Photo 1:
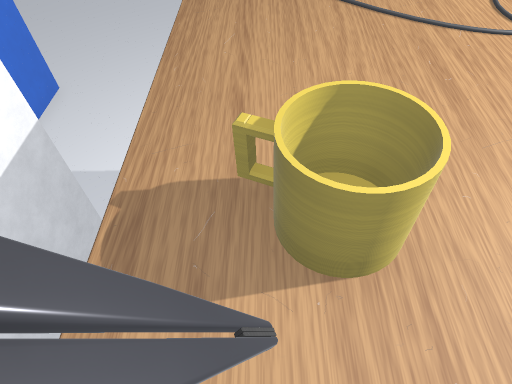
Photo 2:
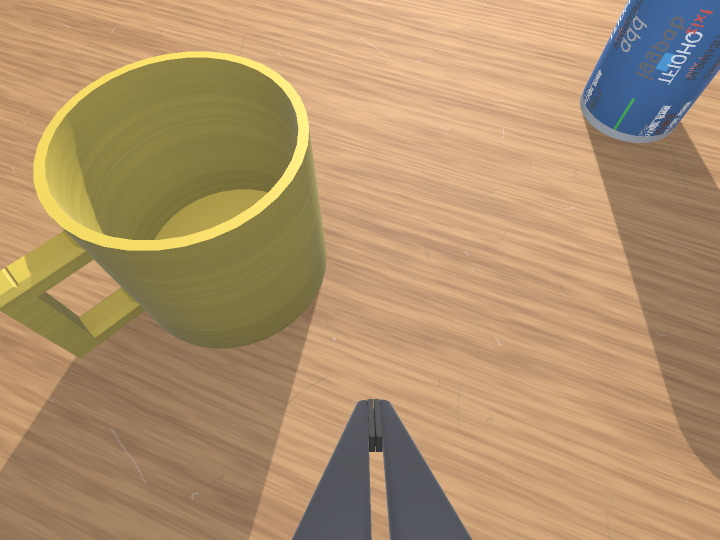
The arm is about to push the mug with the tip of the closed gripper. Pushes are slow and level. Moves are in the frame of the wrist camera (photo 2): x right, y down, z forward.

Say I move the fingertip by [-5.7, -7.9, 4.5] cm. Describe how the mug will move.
It slides, and turns counterclockwise by about 30° (seen from above).
